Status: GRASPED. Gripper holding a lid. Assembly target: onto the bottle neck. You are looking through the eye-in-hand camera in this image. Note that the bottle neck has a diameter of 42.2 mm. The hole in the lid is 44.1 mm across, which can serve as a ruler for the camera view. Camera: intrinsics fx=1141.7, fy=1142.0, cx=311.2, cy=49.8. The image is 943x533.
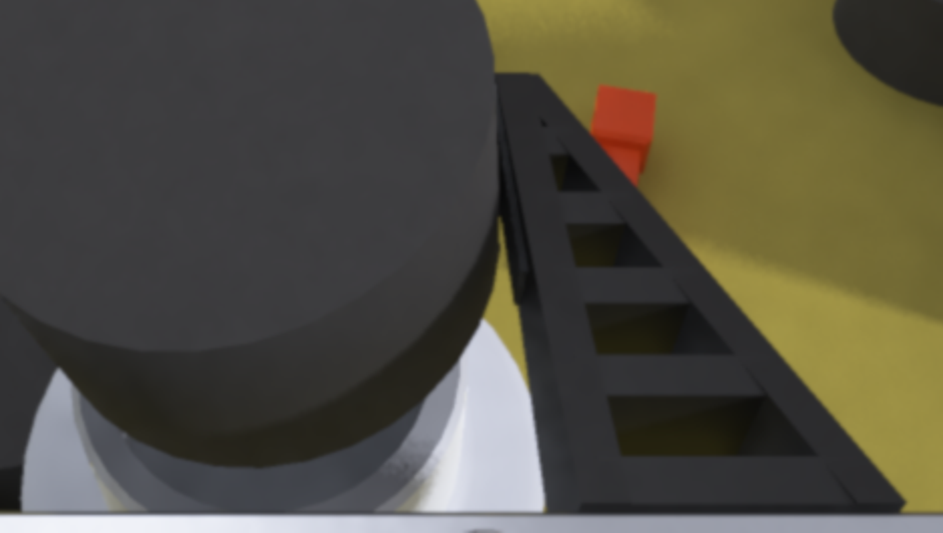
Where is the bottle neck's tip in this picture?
(268, 350)
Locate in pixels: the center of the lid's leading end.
(266, 233)
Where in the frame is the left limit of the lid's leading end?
(41, 279)
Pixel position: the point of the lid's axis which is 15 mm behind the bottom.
(237, 156)
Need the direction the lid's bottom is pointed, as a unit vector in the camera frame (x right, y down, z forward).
[0.15, 0.60, 0.79]
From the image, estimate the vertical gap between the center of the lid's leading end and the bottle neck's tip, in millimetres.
12 mm
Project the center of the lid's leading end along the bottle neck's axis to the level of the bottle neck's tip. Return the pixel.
(274, 300)
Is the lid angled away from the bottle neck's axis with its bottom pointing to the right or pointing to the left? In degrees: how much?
right, 7°
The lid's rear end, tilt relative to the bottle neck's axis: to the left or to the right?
left
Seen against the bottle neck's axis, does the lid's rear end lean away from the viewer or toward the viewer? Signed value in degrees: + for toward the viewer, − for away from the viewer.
6
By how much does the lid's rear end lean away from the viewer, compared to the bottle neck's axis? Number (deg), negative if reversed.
-6
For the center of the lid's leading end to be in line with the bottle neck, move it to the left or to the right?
left
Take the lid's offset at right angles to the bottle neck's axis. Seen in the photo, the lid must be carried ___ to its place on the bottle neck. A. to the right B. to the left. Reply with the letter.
B
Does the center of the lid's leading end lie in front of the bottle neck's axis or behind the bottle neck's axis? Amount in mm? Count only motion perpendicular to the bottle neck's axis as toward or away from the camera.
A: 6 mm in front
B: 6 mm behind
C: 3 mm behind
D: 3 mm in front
B
